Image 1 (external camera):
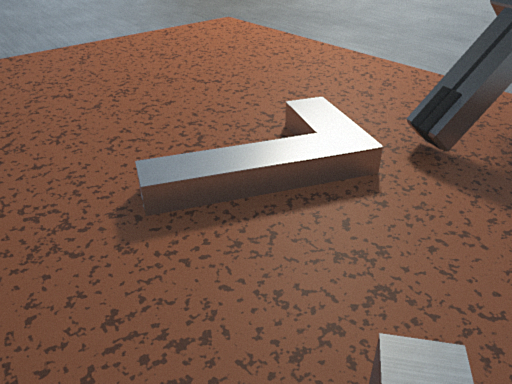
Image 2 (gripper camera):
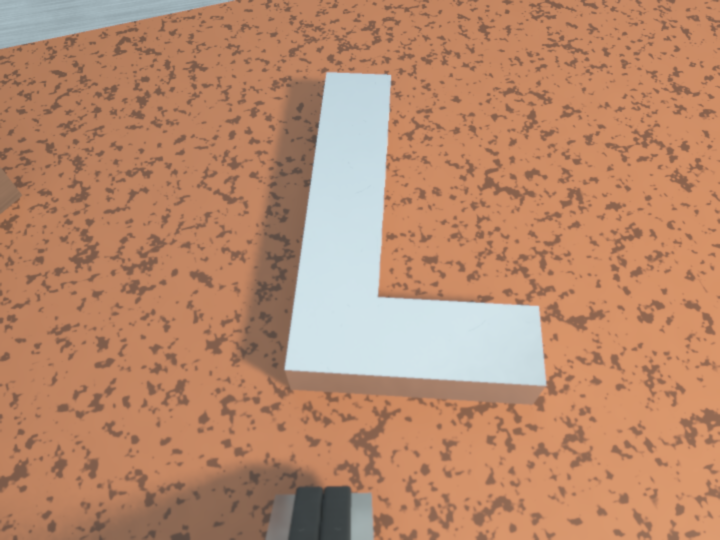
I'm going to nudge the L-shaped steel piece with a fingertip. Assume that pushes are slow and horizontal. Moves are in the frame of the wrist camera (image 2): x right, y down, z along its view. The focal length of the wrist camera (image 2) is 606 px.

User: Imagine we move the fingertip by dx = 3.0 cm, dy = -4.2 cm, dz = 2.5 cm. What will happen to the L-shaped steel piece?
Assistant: It slides, and turns counterclockwise by about 10° (seen from above).

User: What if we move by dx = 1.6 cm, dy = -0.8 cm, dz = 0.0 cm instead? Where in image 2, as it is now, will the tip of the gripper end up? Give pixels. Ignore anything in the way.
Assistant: [387, 488]
